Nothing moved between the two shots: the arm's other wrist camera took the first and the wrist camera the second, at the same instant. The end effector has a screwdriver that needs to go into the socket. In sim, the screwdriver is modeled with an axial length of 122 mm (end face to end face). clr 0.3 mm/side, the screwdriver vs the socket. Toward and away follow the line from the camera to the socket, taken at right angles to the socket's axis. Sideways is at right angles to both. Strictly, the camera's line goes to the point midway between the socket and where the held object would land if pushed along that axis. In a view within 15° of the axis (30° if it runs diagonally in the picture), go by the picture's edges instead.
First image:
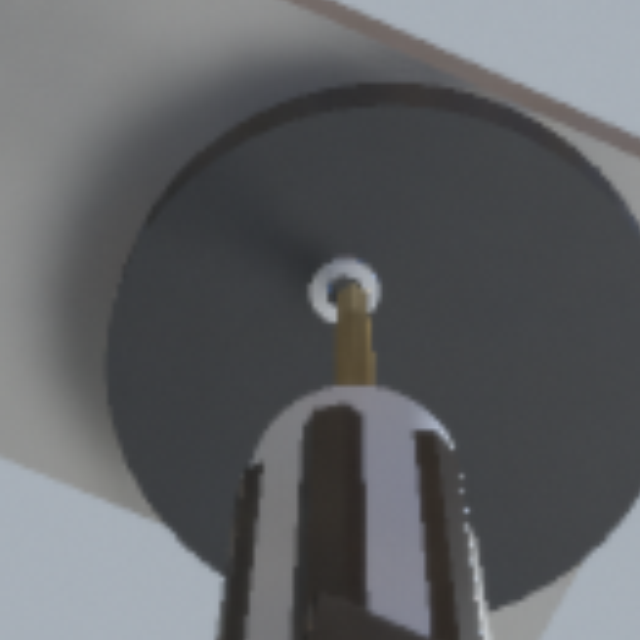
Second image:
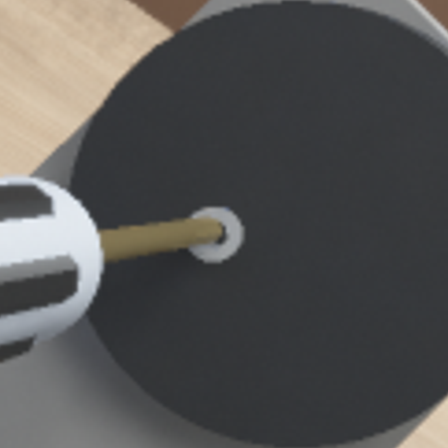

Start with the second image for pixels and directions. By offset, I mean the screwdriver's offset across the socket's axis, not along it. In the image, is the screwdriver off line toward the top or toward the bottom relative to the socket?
Toward the top
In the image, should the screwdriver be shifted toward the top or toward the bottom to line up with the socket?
Toward the bottom
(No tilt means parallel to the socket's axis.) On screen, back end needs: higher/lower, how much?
Lower, 6°
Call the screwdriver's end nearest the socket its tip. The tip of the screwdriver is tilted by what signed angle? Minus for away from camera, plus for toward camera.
+4°
